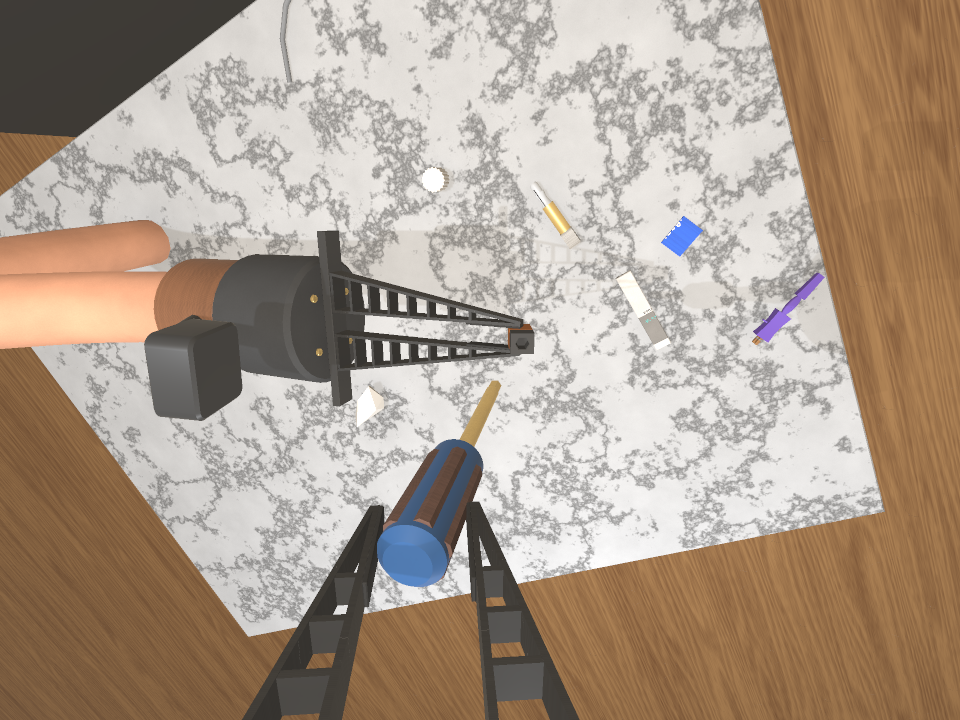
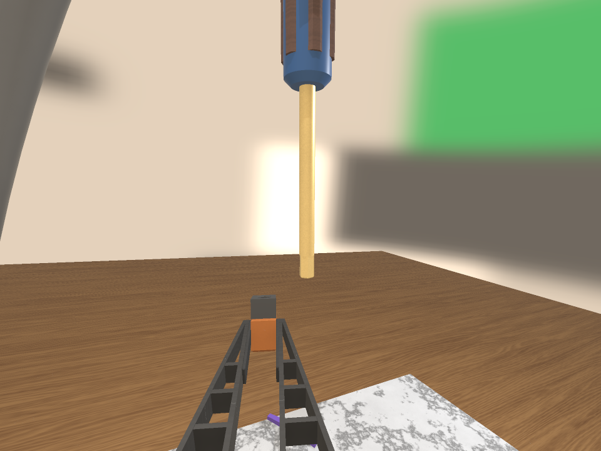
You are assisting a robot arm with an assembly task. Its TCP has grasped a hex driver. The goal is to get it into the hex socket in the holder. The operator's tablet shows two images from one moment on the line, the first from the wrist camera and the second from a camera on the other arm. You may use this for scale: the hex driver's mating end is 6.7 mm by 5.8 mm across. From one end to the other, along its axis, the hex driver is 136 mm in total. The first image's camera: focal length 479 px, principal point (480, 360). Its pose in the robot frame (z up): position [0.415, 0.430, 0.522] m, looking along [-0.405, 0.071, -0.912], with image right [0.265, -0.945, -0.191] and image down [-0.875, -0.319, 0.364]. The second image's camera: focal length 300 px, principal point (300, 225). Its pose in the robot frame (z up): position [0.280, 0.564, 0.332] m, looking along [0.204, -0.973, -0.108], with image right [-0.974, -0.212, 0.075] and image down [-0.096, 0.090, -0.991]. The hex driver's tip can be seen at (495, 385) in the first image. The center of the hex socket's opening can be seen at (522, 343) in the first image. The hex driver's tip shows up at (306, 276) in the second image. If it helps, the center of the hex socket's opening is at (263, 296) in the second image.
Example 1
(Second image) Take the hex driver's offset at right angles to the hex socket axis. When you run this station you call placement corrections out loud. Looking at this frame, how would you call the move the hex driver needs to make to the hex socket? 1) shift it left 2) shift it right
1
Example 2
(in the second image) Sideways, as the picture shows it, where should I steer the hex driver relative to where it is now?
Further left
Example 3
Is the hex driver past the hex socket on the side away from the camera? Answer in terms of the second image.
No
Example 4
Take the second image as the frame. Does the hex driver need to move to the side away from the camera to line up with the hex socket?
Yes
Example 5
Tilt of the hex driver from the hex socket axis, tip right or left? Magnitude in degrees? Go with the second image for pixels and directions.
Left, 1°
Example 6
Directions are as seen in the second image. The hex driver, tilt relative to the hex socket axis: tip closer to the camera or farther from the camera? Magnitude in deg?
Farther, 12°
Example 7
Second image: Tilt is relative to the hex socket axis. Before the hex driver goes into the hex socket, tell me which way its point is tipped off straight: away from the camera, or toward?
Away
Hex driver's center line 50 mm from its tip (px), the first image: (475, 425)
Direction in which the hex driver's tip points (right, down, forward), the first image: [0.20, -0.29, 0.93]
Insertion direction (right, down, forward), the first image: [-0.01, -0.29, 0.96]
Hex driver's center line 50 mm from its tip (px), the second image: (307, 162)
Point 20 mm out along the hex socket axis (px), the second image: (263, 255)
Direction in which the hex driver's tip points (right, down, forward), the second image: [0.00, 0.99, 0.12]
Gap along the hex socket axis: 1.01 cm
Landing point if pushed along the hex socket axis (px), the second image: (307, 300)
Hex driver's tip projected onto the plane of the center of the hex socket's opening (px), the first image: (494, 379)
